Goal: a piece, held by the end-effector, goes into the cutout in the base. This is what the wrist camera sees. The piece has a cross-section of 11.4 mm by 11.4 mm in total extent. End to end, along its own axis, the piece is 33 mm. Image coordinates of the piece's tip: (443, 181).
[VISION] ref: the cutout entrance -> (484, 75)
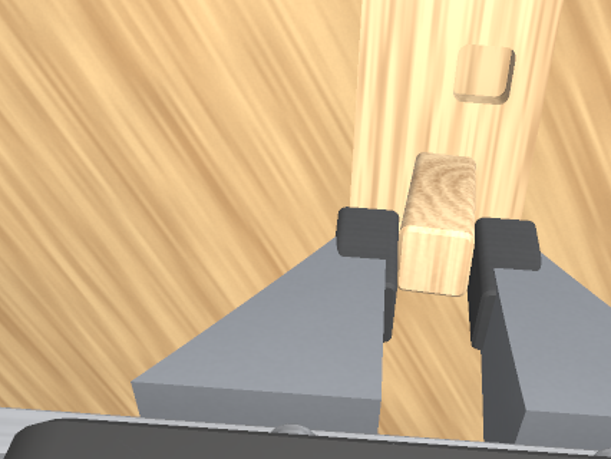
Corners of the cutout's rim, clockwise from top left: (459, 43), (517, 48), (507, 105), (451, 101)
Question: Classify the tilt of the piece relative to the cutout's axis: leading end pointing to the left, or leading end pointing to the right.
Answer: Right
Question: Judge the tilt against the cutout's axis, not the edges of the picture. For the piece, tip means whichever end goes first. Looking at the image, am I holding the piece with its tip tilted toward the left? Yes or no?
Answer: No
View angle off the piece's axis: 22.0°
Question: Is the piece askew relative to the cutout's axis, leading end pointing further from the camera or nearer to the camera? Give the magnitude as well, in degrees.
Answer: Further, 2.1°
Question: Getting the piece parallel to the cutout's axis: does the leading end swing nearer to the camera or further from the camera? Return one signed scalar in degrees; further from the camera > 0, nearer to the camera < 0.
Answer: -2.1
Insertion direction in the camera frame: [0.03, -0.51, 0.86]
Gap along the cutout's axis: 36.1 mm
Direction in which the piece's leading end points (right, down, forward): [0.13, -0.50, 0.86]
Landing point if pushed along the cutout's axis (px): (435, 122)
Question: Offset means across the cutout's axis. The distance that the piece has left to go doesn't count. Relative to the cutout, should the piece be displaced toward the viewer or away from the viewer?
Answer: Toward the viewer
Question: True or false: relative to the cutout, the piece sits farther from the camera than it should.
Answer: True
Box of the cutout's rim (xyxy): [451, 43, 517, 105]
